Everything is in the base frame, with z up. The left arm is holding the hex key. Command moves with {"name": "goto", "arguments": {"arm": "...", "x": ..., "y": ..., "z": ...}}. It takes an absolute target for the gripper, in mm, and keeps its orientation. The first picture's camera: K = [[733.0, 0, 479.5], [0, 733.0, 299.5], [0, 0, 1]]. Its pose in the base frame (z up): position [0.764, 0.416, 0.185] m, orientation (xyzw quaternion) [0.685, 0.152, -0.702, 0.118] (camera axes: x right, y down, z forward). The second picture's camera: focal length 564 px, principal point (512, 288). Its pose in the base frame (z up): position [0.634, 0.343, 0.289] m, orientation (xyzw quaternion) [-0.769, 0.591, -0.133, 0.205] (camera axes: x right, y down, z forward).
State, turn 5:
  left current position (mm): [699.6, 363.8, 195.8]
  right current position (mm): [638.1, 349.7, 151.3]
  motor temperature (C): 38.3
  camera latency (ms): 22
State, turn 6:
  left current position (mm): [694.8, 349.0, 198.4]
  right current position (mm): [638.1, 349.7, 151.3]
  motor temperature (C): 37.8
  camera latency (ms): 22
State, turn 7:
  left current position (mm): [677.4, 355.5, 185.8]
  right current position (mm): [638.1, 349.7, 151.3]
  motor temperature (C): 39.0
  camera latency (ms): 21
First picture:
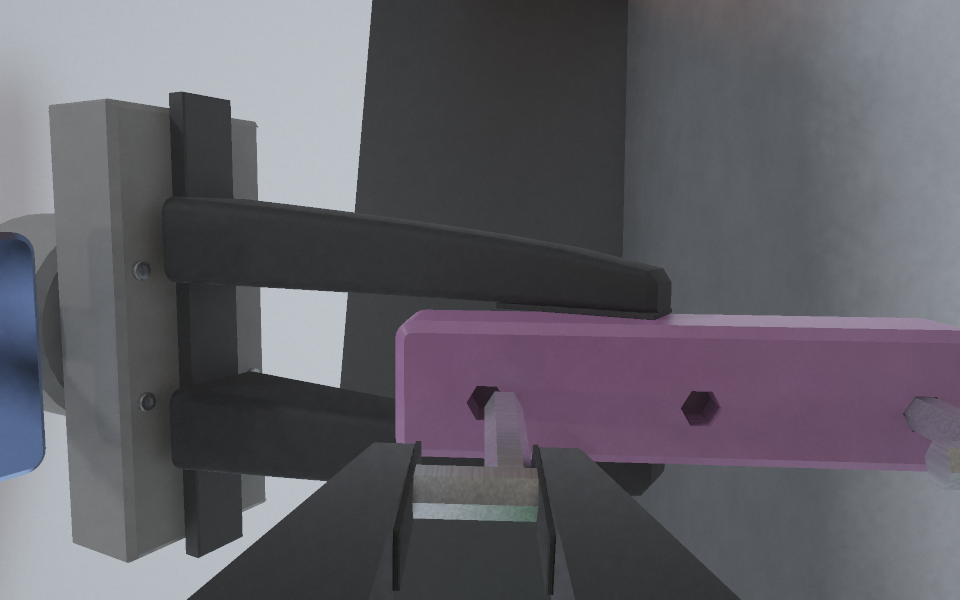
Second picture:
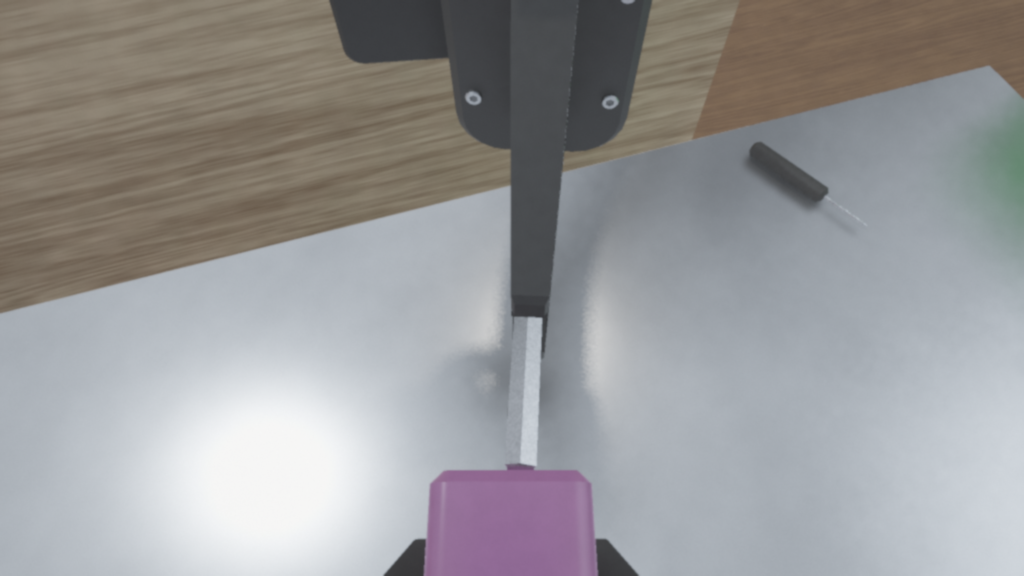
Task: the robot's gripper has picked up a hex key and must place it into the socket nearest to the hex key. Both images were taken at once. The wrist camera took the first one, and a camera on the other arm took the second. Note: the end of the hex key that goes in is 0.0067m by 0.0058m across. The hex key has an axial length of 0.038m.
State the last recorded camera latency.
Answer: 21 ms

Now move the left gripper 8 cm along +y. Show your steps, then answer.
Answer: Now at [677.4, 355.5, 185.8]
Move by [0.0, 80.0, 0.0]
x: 677.4 + 0.0 = 677.4
y: 355.5 + 80.0 = 435.5
z: 185.8 + 0.0 = 185.8
So: {"name": "goto", "arguments": {"arm": "left", "x": 677.4, "y": 435.5, "z": 185.8}}

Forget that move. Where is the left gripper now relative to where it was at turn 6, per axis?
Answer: [-17.4, 6.5, -12.6]
